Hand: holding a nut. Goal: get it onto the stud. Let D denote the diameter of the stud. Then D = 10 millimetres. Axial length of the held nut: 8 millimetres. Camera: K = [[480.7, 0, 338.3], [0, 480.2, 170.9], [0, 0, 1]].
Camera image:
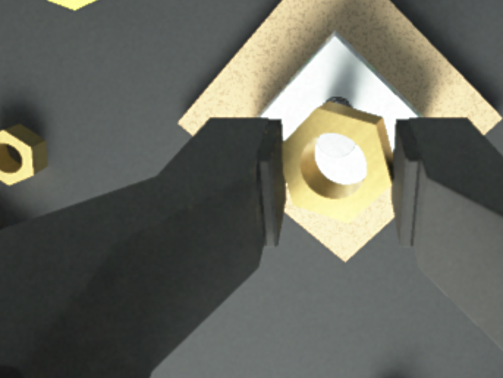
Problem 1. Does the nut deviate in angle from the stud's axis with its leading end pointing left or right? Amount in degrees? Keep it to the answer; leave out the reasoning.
13° right

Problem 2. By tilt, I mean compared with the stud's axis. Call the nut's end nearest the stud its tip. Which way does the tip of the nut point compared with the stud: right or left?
Right

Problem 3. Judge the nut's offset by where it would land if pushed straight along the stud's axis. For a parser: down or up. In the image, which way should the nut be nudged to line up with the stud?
down

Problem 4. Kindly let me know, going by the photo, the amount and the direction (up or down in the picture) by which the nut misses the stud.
Up, 6.2 mm

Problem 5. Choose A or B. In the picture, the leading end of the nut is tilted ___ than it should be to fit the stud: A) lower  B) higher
A

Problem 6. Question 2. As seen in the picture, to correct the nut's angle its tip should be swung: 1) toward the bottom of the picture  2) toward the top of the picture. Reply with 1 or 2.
2
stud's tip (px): [336, 138]
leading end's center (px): [344, 154]
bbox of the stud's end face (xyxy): [316, 118, 357, 158]
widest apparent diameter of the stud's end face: 41 px
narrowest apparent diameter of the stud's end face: 39 px
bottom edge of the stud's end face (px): [336, 158]
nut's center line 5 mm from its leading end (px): [337, 161]
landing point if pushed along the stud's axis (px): [343, 112]
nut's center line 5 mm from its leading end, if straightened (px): [345, 164]
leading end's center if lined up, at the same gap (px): [335, 188]
